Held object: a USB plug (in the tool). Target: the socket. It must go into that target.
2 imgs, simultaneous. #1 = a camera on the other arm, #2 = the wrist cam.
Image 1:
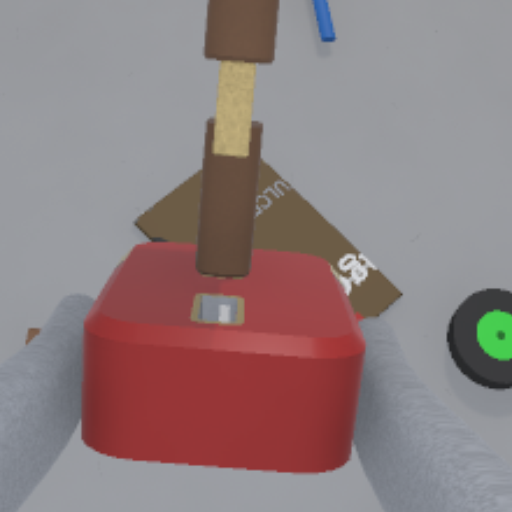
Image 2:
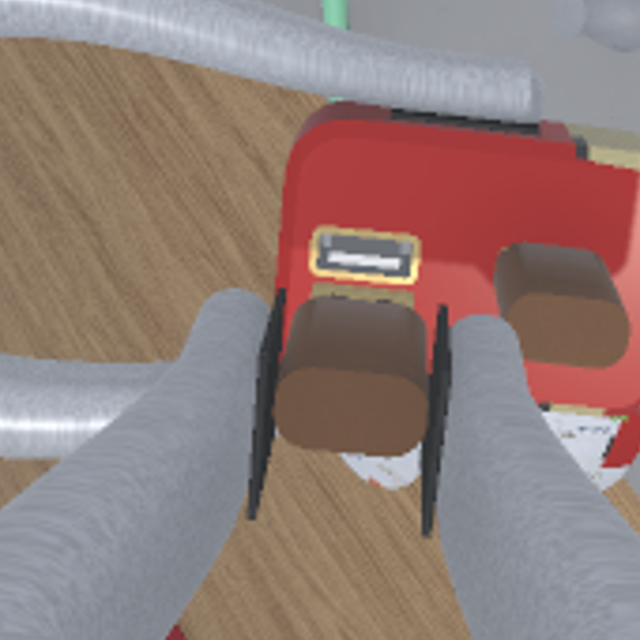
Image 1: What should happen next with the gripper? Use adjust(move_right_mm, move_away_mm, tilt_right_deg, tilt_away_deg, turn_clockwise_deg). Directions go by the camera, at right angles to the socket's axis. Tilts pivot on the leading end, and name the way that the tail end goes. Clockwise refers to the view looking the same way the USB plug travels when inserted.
adjust(0.0, -0.3, 0, 0, 0)
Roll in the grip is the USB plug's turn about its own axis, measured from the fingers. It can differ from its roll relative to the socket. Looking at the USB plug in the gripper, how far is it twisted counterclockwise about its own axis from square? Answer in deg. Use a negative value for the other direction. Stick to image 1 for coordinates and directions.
0
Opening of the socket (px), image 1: (218, 308)
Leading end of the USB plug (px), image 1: (231, 151)
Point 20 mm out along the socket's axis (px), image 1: (230, 164)
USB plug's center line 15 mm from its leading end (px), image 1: (240, 38)
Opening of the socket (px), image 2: (364, 255)
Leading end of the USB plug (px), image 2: (361, 303)
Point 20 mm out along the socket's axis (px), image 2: (360, 299)
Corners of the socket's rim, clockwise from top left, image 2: (319, 232), (413, 242), (409, 278), (316, 269)
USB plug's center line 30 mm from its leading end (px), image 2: (352, 392)
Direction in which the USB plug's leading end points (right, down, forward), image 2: [0.05, -0.43, 0.90]
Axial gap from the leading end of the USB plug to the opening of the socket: 0.0217 m
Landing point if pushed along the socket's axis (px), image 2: (366, 255)
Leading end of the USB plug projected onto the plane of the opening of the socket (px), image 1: (218, 308)
